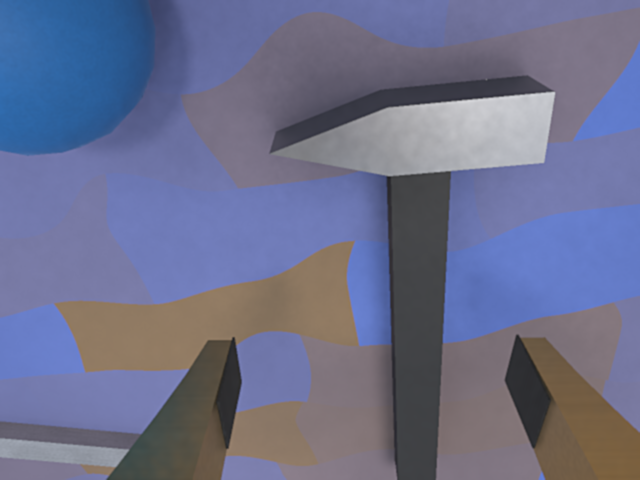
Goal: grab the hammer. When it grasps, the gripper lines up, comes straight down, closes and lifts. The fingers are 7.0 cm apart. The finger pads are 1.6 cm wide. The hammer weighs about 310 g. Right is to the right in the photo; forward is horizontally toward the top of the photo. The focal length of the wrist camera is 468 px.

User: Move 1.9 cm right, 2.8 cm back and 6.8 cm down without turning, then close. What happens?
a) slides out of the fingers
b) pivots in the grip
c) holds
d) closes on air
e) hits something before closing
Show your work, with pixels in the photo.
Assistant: Open fingertips: (318, 288) and (488, 286)
Their height above the table: 0.9 cm
Way in: clear.
The fingers overlap it by 0.8 cm from their tips.
Width at the pads: 1.9 cm
Once gripped, the pads press on it head-on.
Weight: about 310 g
Center of mass: (425, 165), 5.5 cm horizontally from the middle of where it's gripped
The pads can hold that.
Answer: c

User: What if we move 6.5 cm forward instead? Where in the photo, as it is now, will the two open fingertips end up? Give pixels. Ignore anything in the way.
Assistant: (207, 109) and (584, 101)

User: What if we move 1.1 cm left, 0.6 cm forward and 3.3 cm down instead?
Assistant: (218, 269) and (442, 266)

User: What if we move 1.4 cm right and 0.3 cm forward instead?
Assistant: (290, 353) and (566, 351)

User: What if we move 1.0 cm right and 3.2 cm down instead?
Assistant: (286, 286) and (508, 283)

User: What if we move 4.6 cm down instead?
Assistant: (260, 261) and (465, 259)

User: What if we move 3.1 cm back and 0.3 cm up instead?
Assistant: (246, 445) and (490, 445)

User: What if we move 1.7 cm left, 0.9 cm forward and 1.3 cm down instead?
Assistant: (183, 300) and (439, 297)
